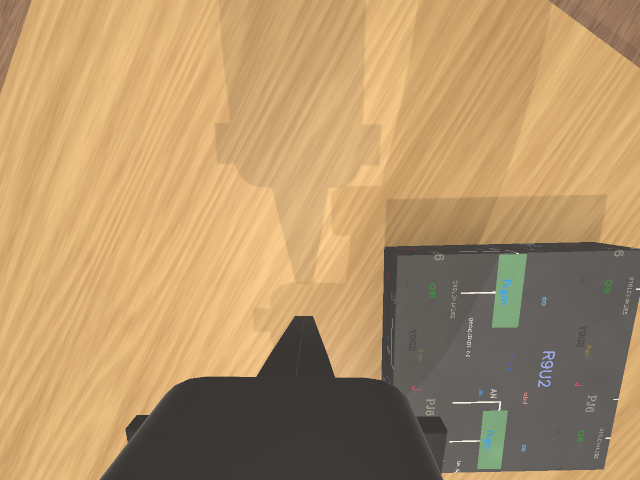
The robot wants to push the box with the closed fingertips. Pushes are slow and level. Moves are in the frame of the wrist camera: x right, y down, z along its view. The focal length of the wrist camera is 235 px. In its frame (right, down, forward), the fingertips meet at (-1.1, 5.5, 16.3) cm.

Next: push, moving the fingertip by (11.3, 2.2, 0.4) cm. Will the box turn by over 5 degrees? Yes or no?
No

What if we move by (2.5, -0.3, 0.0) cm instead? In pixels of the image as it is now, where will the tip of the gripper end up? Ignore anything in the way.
(339, 314)

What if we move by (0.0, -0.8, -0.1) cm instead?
(303, 306)

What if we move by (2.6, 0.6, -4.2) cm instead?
(349, 358)
